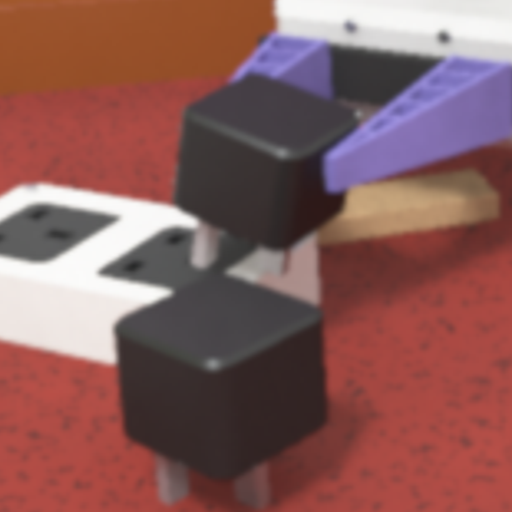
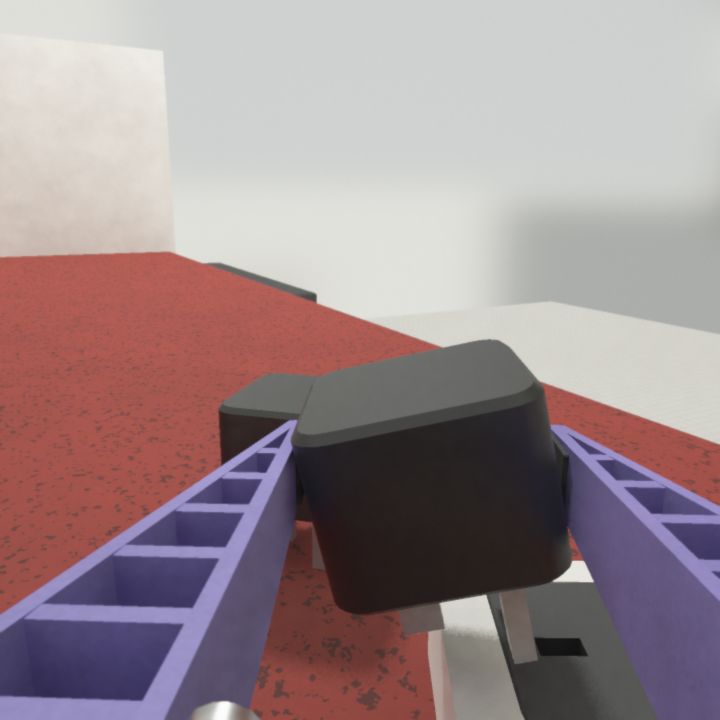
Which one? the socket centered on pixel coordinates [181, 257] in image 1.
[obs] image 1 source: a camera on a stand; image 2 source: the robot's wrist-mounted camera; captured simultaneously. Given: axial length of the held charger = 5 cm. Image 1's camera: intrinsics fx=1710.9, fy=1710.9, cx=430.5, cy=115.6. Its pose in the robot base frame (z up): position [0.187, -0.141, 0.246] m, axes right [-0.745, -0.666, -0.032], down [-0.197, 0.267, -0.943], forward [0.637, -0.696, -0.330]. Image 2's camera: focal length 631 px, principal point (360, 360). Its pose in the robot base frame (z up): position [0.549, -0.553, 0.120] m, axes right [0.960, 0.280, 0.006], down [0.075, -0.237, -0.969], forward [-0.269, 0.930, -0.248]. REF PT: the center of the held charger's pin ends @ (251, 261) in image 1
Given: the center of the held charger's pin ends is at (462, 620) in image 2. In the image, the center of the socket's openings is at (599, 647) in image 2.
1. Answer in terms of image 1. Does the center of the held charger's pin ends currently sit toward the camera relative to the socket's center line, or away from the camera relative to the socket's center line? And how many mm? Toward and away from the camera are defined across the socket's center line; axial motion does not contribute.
toward, 16.7 mm

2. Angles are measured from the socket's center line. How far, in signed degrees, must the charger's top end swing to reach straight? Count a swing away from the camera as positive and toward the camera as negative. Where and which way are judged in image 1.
+8.1°

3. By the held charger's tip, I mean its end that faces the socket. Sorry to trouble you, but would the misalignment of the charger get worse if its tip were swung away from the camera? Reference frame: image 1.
Yes

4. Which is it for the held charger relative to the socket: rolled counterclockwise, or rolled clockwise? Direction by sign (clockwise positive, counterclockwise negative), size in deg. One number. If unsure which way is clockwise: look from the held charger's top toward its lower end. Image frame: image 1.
1.4

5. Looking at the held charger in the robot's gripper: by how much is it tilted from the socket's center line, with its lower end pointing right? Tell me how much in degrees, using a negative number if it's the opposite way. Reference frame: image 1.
-10.6

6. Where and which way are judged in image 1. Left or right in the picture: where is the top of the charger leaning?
Right
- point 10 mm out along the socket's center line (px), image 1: (178, 226)
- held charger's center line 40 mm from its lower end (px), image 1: (269, 141)
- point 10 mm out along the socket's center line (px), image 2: (604, 602)
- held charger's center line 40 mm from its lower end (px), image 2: (420, 431)
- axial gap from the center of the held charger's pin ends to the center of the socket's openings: 4.0 mm
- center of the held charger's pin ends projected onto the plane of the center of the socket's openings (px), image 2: (461, 638)
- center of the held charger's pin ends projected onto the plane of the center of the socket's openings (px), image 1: (252, 273)
